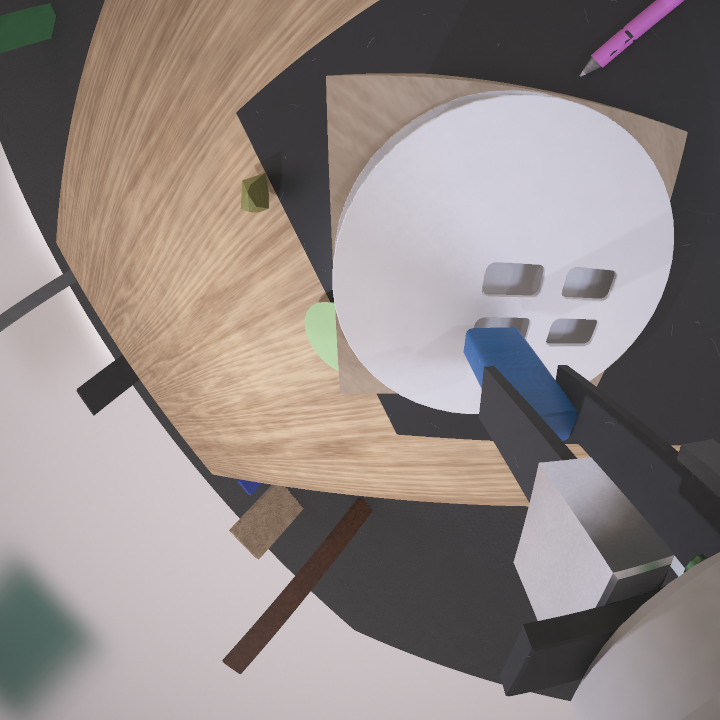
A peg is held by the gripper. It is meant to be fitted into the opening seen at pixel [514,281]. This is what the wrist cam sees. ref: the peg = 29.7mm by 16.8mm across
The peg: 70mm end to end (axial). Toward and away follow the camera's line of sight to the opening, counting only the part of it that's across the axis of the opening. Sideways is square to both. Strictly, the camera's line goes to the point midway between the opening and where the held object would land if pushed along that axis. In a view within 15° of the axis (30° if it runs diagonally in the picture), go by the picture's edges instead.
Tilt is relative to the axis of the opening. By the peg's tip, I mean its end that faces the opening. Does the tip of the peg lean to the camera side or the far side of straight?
It leans to the far side, by 5°.
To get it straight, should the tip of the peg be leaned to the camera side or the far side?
Lean it 5° to the camera side.
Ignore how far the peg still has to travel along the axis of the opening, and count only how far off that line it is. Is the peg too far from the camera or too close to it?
Too far from the camera, by 21 mm.
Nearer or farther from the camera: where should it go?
nearer
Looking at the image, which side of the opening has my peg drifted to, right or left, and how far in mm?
Left, 25 mm
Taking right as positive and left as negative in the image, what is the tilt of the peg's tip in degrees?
-7°
